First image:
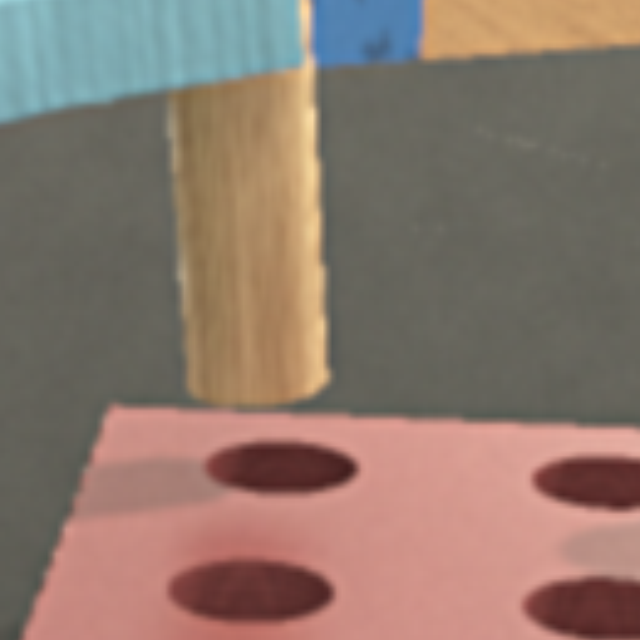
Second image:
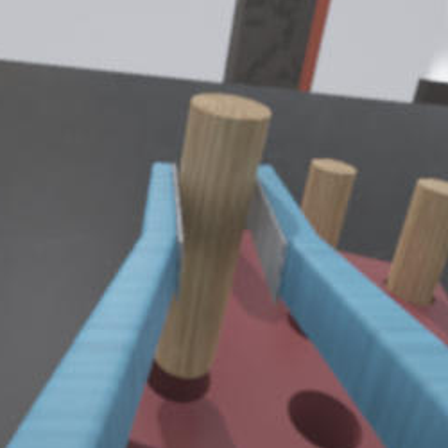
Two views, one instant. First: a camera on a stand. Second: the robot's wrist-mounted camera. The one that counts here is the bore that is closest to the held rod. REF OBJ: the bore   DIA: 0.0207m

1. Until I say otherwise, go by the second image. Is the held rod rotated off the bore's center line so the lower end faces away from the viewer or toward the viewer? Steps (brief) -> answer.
If it were straight, the held rod would be seen about 49° from end-on
It's seen about 44° from end-on
Its back end leans 49 - 44 = 5° toward the viewer, so its lower end points away from the viewer
Answer: away
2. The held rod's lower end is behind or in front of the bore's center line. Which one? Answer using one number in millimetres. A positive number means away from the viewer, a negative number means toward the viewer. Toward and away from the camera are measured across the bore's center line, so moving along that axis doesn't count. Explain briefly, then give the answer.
The second image: lower end at (183, 350), bore at (177, 374)
The first image: lower end at (257, 382), bore at (280, 467)
Let g be the gap along the axis, d the offset away from the second image's camera, and s the offset to the right in the second image
s ≈ 0.7 mm
In the second image it looks 6.3 mm out along the axis: 0.73 g + 0.68 d = 6.3
In the first image it looks -3.5 mm across the axis (right is positive): 1.0 d + 0.02 s = -3.5
Solving: g = 11.9 mm, d = -3.5 mm
Answer: -3.5
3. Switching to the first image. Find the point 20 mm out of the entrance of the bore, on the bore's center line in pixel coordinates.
(286, 321)
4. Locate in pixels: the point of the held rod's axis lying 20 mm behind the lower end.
(248, 234)
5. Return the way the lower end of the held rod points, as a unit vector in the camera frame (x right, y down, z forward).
[0.11, 0.86, 0.50]
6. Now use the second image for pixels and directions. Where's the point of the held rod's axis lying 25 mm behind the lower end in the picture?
(197, 281)
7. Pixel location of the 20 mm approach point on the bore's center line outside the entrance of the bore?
(186, 319)
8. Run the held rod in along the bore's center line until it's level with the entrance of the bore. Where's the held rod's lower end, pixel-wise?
(178, 383)
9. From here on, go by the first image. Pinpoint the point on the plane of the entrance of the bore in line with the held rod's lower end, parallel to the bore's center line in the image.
(254, 468)
